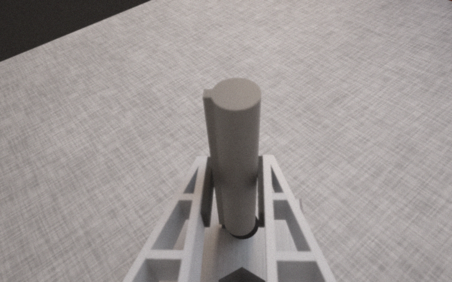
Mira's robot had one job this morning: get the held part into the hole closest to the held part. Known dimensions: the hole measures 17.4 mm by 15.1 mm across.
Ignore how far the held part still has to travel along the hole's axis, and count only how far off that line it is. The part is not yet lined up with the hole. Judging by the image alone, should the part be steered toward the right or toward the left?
Toward the right
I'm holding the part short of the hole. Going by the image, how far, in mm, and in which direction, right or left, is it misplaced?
1 mm, left
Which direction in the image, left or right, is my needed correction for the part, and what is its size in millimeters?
Right, 1 mm
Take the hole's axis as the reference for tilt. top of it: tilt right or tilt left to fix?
left
